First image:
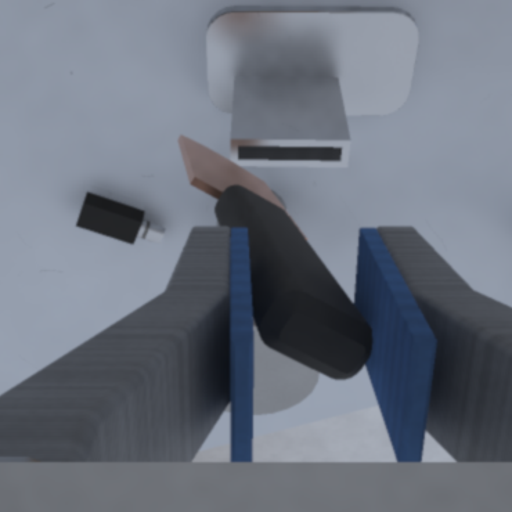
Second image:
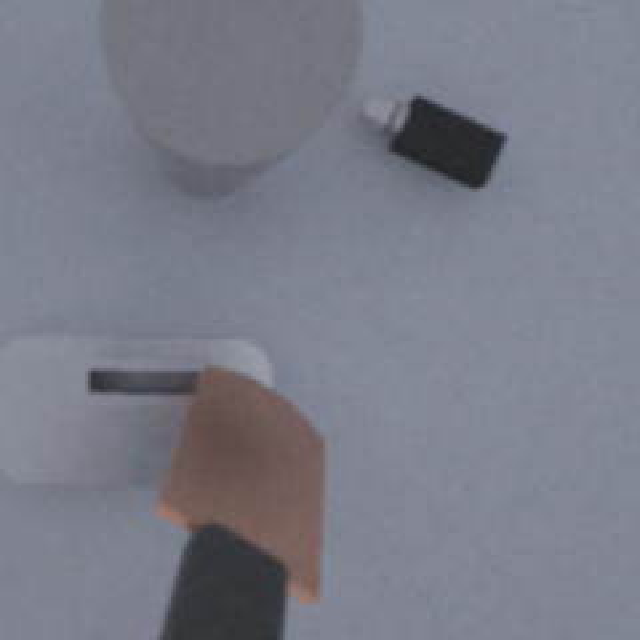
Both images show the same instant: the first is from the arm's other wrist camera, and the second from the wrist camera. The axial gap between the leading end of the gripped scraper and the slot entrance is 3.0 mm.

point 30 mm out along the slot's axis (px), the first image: (293, 218)
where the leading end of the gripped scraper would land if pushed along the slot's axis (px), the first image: (219, 150)
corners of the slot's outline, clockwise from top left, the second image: (87, 369), (239, 371), (238, 395), (87, 393)

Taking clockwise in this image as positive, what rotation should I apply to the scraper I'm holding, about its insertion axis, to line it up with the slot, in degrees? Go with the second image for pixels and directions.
-32°

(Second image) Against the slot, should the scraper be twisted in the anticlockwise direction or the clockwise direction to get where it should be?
anticlockwise
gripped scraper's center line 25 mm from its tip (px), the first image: (229, 175)
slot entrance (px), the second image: (163, 382)
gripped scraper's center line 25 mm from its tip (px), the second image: (256, 447)
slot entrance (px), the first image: (289, 153)
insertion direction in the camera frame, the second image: [-0.02, -0.12, 0.99]

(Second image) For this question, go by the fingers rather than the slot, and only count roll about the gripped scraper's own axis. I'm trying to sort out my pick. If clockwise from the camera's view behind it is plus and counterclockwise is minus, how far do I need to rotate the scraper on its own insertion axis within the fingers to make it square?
-31°
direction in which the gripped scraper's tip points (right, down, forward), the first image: [-0.12, -0.30, 0.94]
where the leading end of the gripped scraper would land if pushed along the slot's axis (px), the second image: (265, 388)
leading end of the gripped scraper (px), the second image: (267, 389)
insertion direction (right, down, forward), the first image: [0.03, -0.63, 0.78]

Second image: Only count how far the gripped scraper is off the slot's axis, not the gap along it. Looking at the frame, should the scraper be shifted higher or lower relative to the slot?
Higher

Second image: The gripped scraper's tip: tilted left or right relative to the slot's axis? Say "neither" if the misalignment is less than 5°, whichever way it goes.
right

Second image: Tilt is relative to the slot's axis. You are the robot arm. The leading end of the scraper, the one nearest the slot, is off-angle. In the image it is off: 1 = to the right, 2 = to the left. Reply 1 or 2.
1

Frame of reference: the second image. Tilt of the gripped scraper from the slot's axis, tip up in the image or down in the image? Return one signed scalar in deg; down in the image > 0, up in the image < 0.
-21

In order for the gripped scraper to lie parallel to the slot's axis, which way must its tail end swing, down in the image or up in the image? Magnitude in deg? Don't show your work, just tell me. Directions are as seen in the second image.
21° up
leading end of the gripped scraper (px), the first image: (218, 155)
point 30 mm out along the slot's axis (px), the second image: (162, 388)
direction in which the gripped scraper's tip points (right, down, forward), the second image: [0.14, -0.46, 0.88]

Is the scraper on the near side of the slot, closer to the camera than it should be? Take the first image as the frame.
Yes
